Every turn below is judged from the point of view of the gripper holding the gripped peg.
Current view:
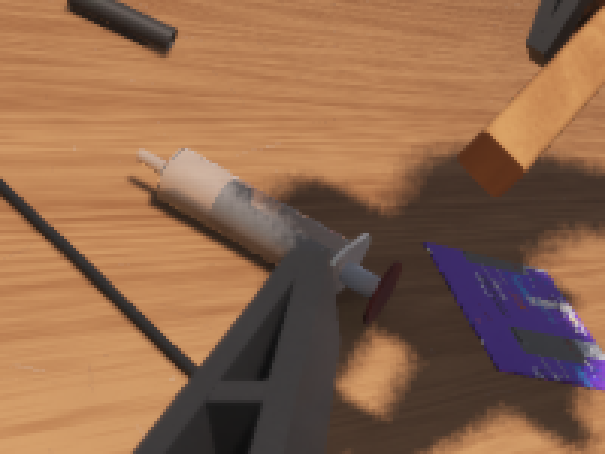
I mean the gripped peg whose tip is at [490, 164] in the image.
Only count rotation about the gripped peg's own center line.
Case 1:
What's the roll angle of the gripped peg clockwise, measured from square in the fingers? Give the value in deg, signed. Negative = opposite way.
-17

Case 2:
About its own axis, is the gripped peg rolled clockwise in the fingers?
no
